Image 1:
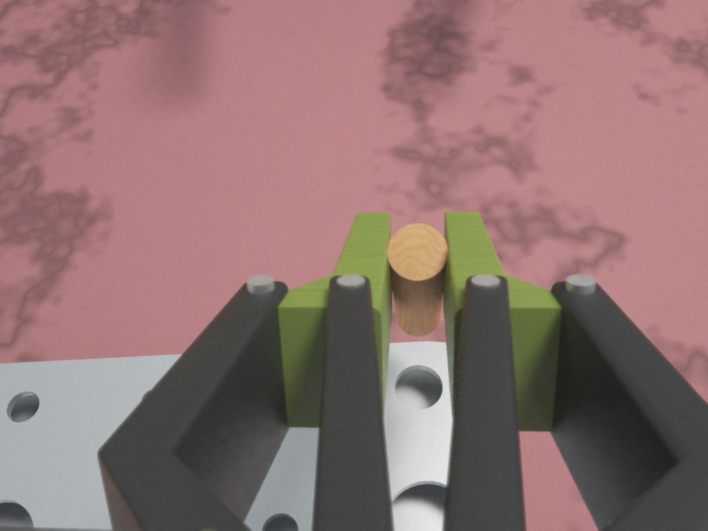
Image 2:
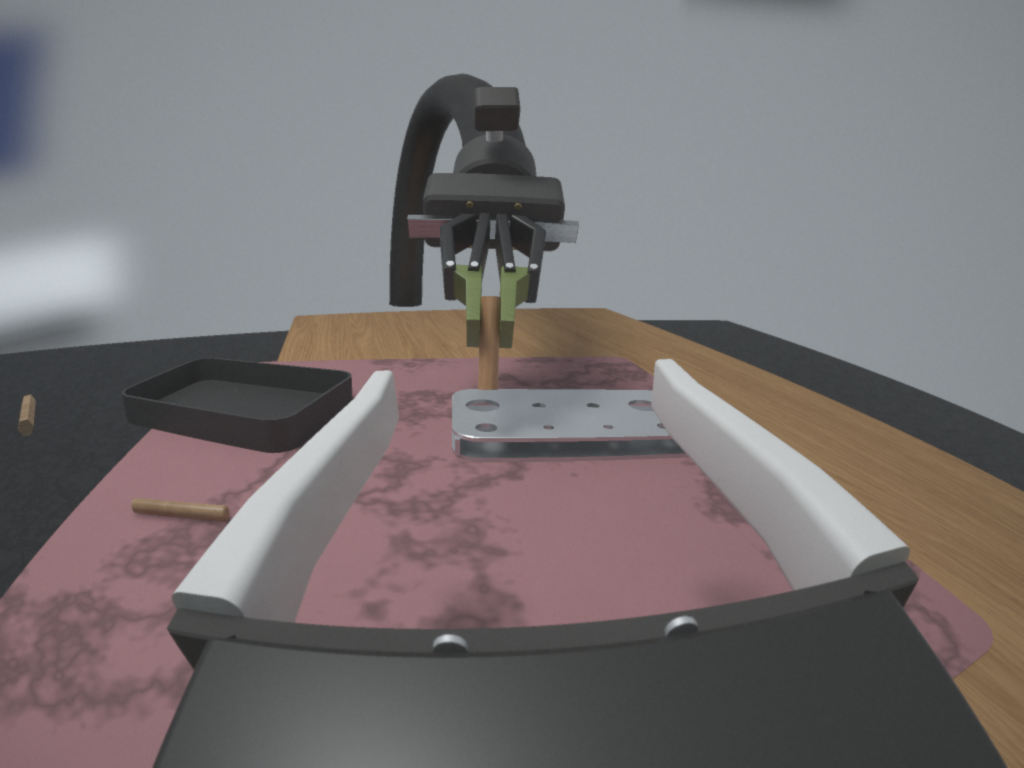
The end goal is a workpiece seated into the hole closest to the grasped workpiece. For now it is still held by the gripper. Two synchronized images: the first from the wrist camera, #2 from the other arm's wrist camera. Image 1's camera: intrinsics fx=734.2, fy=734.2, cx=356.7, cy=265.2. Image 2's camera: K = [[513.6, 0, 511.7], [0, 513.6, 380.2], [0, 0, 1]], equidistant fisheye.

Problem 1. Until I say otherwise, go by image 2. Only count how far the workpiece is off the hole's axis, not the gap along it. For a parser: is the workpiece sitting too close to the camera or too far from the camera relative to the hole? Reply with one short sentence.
It is too close to the camera.

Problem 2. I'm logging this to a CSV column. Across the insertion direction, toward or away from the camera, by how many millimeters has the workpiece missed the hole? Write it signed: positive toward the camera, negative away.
8

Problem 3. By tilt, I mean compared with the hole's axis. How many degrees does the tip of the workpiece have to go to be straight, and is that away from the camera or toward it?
16°, away from the camera

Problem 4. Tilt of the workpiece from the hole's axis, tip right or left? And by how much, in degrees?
0°
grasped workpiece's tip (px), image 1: (418, 314)
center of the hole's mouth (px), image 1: (418, 386)
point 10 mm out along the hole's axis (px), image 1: (418, 372)
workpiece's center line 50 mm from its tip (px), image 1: (417, 258)
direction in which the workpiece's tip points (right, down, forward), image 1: [0.08, 0.29, 0.95]
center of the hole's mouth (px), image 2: (486, 427)
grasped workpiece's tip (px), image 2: (487, 389)
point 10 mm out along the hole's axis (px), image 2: (486, 412)
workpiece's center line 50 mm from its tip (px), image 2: (490, 304)
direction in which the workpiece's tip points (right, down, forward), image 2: [-0.03, 1.00, 0.03]
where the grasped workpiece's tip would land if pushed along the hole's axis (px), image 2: (486, 433)
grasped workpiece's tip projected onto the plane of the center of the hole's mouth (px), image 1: (418, 360)

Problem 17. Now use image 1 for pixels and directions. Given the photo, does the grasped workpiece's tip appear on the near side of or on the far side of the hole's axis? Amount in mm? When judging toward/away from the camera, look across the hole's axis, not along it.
far side, 8 mm

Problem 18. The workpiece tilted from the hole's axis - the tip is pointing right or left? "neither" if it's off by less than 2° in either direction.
neither
